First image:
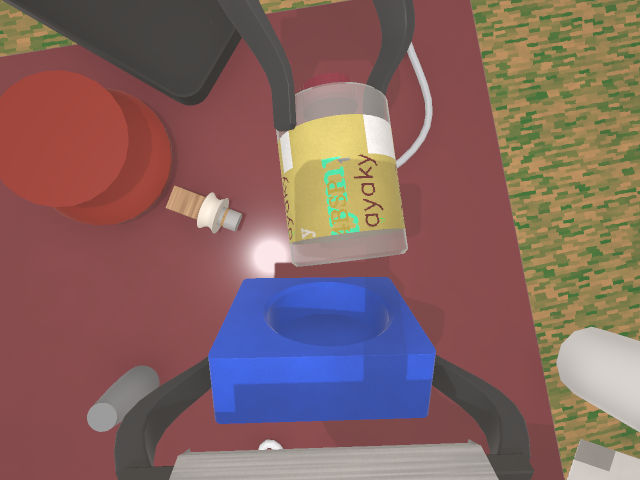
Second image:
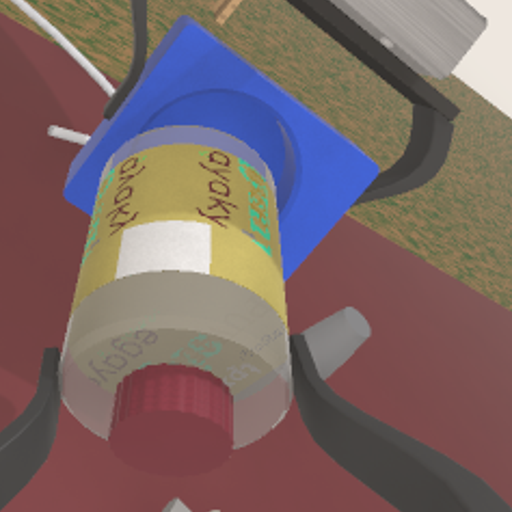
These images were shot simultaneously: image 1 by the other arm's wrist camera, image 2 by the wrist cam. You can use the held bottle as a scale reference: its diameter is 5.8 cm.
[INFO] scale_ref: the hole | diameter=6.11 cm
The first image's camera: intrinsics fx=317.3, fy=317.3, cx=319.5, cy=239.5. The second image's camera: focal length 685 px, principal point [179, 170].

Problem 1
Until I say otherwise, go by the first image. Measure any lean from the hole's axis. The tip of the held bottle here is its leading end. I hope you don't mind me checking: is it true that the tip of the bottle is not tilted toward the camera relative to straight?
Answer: No

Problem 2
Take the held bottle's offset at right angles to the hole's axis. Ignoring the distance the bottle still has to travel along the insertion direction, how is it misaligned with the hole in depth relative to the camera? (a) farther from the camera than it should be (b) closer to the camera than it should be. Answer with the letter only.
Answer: a

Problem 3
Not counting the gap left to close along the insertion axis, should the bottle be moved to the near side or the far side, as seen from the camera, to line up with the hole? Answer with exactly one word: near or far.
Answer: near

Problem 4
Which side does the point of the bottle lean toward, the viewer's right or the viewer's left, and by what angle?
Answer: The viewer's right, 9°

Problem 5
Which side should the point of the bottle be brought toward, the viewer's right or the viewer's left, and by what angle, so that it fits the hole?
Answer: The viewer's left, 9°

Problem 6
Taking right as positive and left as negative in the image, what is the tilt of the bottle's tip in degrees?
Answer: 9°

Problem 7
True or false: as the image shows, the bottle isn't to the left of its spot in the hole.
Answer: True
